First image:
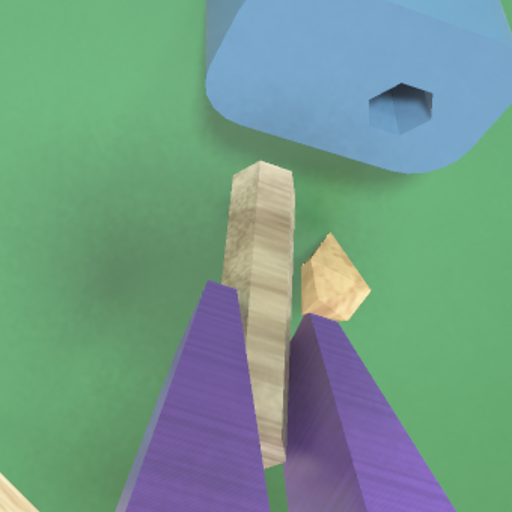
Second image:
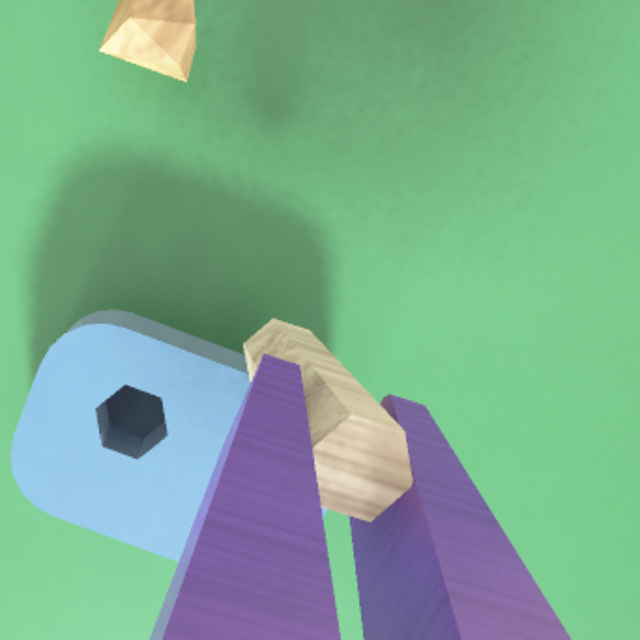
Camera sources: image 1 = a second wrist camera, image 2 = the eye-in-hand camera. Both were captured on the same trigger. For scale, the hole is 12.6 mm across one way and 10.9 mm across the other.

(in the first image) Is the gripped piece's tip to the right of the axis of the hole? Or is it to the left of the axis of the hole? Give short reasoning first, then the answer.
Leading end at (264, 185), hole at (400, 109)
Gap along the axis ≈ 7.9 mm
Pushed straight in, it lands at (262, 155)
Its miss has a component of 141.9 px left
Scale that way ≈ 5.58 px/mm
Offset = 141.9 / 5.58 = 25.4 mm
=> left
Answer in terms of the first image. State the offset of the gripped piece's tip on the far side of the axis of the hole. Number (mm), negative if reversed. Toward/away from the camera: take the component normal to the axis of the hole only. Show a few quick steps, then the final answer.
The first image: leading end at (264, 185), hole at (400, 109)
The second image: leading end at (279, 356), hole at (131, 422)
Let g be the gap along the axis, d the offset away from the first image's camera, and s the offset to the right in the first image
s ≈ -25.4 mm
In the first image it looks 8.1 mm out along the axis: 0.69 g + 0.72 d + 0.08 s = 8.1
In the second image it looks -16.5 mm out along the axis: 0.21 g - 0.84 d + 0.49 s = -16.5
Solving: g = 7.7 mm, d = 6.7 mm
=> 6.7
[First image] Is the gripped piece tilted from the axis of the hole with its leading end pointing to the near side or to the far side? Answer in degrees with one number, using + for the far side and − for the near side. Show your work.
Leading end at (264, 185)
30 mm back along its center line: (255, 313)
If it were straight, that would be at (271, 323)
The difference has a component of 10.6 px to the near side
At about 3.64 px/mm, that's 10.6 / 3.64 = 2.9 mm
Its tail end leans asin(2.9 / 30) = 6° that way, so its leading end points to the far side
=> 6
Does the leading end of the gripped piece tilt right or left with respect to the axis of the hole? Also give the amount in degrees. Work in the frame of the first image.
right, 4 degrees
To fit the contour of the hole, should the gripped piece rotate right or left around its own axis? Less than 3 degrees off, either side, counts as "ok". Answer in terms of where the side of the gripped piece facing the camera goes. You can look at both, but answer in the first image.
ok
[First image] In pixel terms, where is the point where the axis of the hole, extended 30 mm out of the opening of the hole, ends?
(426, 240)
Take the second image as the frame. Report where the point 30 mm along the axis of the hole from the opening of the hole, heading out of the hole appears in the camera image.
(117, 466)
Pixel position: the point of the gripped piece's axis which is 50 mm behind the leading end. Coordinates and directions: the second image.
(351, 455)
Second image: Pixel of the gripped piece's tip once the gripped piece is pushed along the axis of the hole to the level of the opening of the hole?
(276, 349)
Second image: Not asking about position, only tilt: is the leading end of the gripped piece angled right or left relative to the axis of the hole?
left
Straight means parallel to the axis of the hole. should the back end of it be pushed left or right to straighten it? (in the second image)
left
